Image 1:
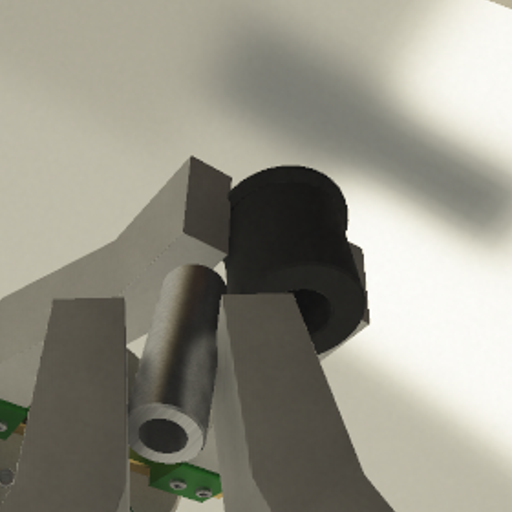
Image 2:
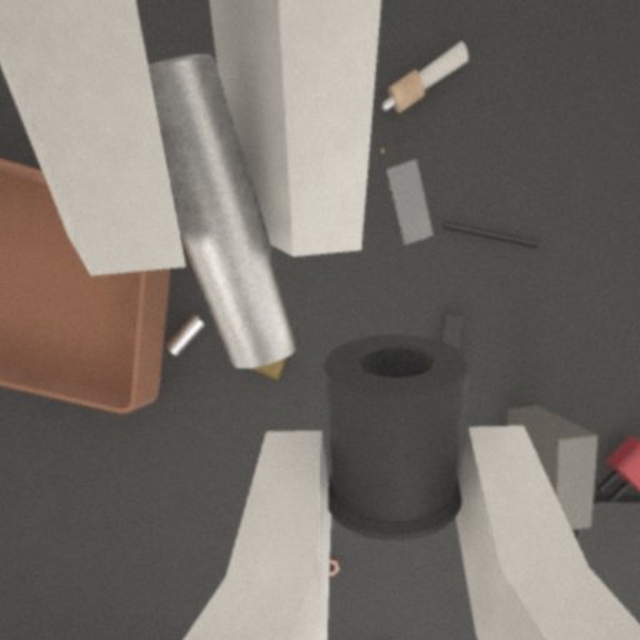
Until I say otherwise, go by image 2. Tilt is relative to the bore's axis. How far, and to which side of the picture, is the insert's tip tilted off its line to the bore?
11° to the right
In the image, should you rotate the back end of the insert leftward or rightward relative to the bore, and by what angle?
Rightward, 11°
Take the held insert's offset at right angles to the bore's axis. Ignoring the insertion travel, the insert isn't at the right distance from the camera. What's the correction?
Move it farther from the camera.
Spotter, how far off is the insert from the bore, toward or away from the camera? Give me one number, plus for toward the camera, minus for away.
+1.1 mm
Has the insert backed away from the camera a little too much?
No
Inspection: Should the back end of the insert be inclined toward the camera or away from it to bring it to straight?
The back end should be inclined 2° toward the camera.
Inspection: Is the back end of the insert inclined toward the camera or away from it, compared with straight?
The back end is inclined 2° away from the camera.
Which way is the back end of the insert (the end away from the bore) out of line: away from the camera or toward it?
Away from the camera
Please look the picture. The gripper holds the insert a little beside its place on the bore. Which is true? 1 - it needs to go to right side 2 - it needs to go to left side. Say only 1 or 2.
1
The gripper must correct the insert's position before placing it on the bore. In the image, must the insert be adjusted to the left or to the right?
To the right
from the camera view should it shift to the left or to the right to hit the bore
to the right
